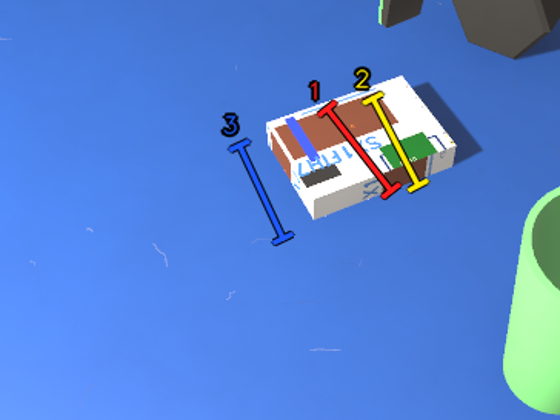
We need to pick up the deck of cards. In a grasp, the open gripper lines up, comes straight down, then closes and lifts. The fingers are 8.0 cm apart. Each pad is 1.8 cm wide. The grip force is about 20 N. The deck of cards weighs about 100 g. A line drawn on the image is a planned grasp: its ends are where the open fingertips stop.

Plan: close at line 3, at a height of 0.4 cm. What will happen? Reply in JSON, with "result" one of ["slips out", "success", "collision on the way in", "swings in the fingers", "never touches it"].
{"result": "never touches it"}
